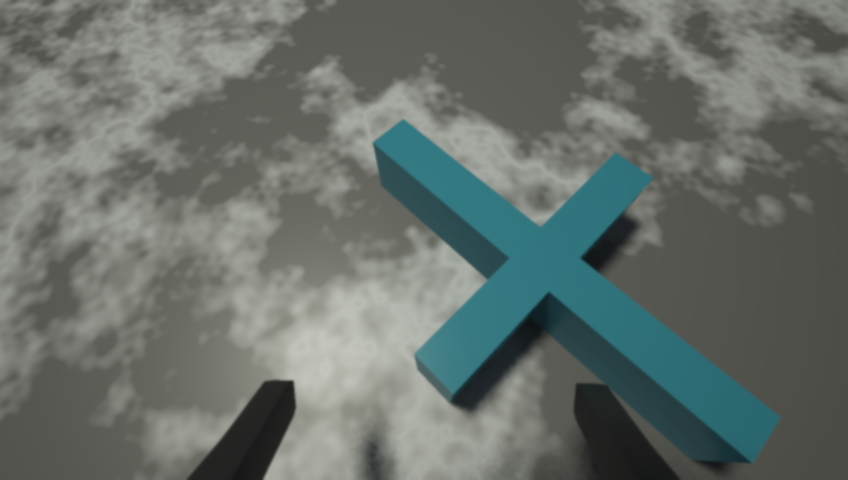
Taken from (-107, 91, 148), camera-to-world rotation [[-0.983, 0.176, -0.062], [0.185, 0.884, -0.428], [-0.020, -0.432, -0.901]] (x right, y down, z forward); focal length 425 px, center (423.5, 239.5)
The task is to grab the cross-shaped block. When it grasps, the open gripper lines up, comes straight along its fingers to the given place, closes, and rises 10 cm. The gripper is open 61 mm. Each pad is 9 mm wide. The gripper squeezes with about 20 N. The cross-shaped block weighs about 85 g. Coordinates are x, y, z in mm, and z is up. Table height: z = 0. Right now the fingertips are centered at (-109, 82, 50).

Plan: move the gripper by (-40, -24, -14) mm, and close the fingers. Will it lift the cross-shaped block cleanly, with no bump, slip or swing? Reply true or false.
false

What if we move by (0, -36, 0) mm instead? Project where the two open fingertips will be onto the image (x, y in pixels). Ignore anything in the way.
(287, 246) and (526, 247)

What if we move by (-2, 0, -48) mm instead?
(345, 408) and (534, 411)

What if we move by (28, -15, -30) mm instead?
(225, 372) and (432, 374)

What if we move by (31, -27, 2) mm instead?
(156, 303) and (410, 305)

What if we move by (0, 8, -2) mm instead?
(300, 434) and (584, 438)

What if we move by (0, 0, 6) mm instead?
(286, 391) and (583, 394)
